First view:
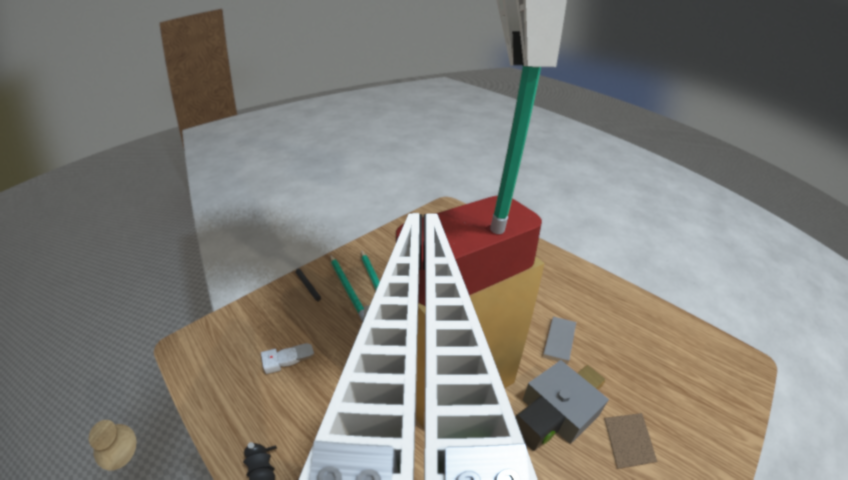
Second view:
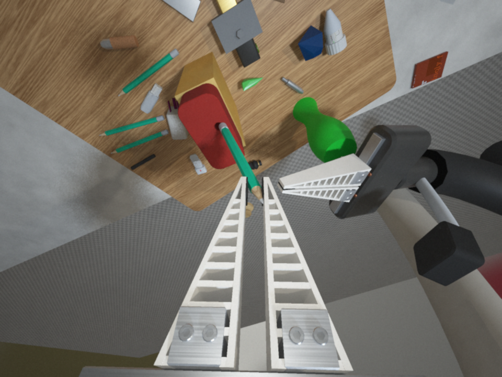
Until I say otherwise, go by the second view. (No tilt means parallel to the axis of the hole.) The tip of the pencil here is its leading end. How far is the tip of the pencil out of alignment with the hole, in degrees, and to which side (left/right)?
10 degrees, left

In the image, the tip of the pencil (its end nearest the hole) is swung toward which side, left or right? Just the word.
left

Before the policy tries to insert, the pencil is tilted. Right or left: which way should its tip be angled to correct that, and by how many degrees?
Right, 10 degrees

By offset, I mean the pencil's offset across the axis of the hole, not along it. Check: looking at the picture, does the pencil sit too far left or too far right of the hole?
Too far right

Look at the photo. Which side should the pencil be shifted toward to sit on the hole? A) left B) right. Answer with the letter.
A

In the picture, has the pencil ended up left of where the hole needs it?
No

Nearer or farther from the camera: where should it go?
farther

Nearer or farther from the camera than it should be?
nearer

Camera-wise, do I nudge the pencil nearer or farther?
farther

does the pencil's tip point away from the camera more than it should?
yes

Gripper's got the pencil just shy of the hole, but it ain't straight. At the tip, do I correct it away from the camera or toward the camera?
Toward

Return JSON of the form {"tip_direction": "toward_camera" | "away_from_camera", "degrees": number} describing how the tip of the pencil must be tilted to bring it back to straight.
{"tip_direction": "toward_camera", "degrees": 2}
